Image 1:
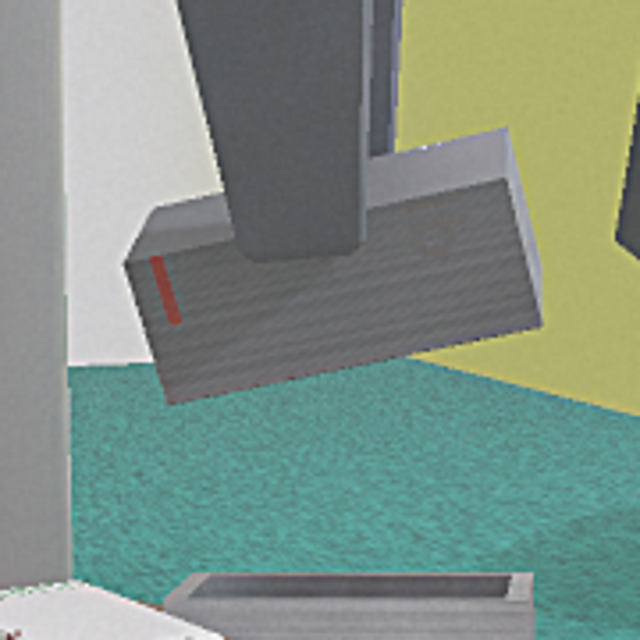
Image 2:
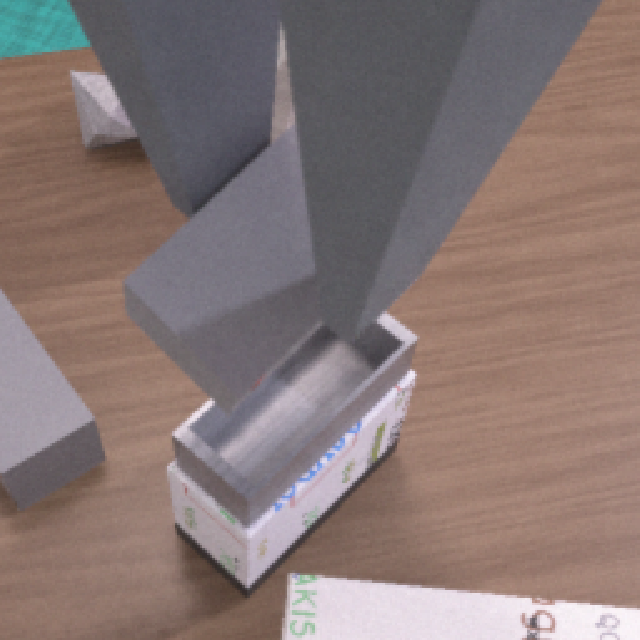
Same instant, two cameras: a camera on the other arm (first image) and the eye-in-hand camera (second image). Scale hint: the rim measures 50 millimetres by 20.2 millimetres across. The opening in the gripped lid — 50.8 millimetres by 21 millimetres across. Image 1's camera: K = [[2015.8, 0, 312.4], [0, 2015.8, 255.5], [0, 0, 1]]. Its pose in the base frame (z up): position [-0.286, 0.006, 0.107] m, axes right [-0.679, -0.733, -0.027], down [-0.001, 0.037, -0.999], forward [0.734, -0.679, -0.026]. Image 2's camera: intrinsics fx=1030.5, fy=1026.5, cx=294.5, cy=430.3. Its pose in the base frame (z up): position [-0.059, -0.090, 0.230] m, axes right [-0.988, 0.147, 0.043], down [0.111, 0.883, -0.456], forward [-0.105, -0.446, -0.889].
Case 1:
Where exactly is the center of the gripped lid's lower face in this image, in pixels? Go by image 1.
(359, 335)
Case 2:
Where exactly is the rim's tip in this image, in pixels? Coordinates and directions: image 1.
(352, 586)
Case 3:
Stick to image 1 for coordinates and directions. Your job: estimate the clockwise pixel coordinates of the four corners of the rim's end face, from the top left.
(162, 600), (192, 573), (533, 573), (528, 601)
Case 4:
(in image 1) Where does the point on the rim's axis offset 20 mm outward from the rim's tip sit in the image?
(348, 444)
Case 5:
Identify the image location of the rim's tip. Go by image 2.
(299, 384)
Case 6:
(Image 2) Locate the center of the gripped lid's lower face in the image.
(290, 257)
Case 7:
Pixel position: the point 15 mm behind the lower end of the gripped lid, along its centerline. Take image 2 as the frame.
(303, 231)
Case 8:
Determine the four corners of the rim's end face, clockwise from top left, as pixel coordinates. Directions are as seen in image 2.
(171, 433), (344, 280), (418, 337), (248, 500)
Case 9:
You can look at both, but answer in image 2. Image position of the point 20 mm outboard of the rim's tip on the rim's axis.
(304, 329)
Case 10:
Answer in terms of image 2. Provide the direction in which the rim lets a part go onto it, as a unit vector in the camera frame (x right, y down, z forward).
[-0.04, 0.46, 0.89]
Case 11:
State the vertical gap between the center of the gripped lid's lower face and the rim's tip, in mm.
35.0 mm
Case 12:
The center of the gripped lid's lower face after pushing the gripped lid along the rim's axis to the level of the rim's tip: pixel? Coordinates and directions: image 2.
(283, 363)
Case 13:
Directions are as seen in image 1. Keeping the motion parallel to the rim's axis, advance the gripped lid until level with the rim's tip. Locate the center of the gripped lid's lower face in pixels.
(365, 579)
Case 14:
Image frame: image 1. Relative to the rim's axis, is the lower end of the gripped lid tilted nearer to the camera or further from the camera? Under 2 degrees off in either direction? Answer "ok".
further
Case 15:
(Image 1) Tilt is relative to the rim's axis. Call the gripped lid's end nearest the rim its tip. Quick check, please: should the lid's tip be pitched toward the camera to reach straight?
Yes
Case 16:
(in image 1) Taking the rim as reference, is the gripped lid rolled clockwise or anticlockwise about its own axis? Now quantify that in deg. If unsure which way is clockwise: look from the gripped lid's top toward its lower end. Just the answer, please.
0 degrees
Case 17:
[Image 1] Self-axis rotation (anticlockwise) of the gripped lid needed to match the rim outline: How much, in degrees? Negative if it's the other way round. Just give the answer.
0
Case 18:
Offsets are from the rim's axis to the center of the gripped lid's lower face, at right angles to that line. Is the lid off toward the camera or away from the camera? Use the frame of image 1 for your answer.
away from the camera
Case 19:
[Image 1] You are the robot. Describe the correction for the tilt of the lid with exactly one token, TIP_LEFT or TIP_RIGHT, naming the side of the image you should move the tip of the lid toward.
TIP_LEFT
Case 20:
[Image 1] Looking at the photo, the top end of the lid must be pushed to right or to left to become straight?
right
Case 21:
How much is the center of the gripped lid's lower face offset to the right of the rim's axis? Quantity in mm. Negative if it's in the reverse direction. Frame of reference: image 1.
1.9
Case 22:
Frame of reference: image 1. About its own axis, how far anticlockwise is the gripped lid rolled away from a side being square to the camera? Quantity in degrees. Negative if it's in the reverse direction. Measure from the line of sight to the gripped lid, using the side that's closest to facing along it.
-10
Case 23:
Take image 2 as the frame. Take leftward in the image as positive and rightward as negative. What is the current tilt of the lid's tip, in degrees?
7°
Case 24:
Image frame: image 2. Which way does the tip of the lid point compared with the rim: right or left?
Left
